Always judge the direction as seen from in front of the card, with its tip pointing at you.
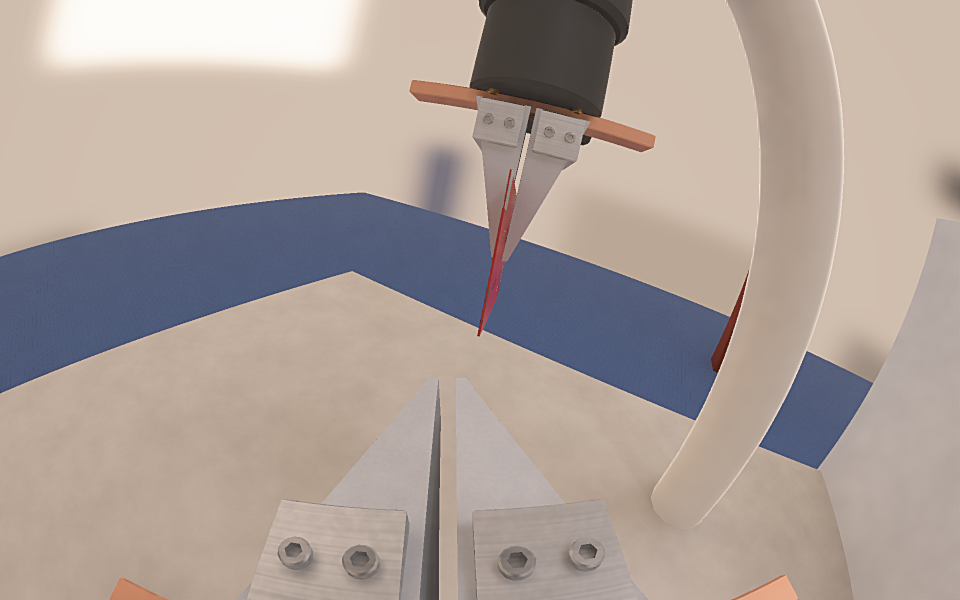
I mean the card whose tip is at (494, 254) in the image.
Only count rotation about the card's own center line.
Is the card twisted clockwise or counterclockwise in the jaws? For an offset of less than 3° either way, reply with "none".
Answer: none
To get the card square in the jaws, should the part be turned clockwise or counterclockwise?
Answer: Clockwise
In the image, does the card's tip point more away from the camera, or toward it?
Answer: Toward
